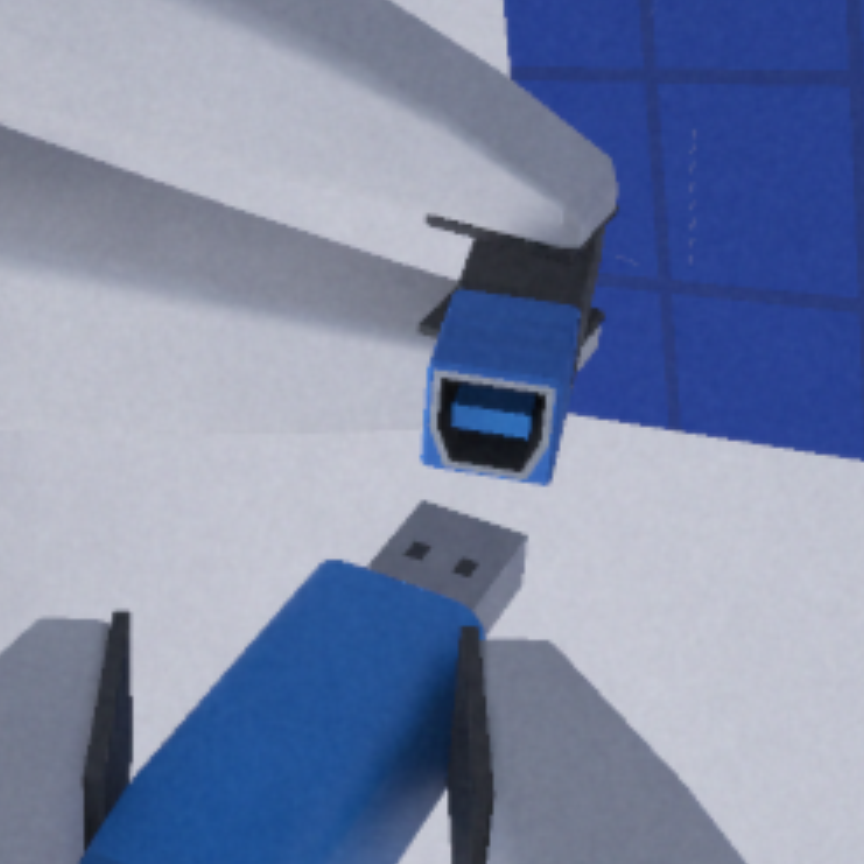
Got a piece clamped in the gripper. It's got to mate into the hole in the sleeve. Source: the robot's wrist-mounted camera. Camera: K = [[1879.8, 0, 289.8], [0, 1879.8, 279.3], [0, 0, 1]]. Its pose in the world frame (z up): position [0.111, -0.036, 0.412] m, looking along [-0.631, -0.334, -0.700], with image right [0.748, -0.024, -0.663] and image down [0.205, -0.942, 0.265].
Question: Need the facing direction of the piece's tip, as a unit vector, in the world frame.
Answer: [-0.21, 0.13, -0.97]
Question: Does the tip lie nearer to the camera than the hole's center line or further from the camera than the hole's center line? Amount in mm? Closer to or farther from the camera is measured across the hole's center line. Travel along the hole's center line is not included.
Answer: nearer, 4.4 mm
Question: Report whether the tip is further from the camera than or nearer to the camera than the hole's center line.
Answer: nearer
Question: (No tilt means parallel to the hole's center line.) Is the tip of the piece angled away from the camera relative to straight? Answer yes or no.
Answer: no
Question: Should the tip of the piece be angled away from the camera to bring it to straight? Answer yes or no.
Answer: yes
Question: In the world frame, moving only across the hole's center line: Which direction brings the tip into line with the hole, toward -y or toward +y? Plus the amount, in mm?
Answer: -y, 3.9 mm
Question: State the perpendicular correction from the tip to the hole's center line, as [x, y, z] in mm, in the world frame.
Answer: [-2.4, -3.9, 0.6]
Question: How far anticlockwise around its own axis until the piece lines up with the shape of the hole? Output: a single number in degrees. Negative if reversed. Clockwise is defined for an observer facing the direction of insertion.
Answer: 0
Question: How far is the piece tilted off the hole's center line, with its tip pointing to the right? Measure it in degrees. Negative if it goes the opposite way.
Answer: 14
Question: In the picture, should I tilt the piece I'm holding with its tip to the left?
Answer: Yes
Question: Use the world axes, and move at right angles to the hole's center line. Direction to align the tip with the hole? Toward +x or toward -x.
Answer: -x
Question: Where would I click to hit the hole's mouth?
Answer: (489, 426)
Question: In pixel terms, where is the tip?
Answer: (472, 557)
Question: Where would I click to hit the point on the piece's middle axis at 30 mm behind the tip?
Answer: (262, 832)
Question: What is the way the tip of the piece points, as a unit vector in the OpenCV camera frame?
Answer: [0.48, -0.42, 0.77]
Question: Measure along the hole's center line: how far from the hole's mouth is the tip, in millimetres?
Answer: 23.5 mm
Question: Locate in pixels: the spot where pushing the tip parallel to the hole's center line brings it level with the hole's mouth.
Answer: (518, 387)
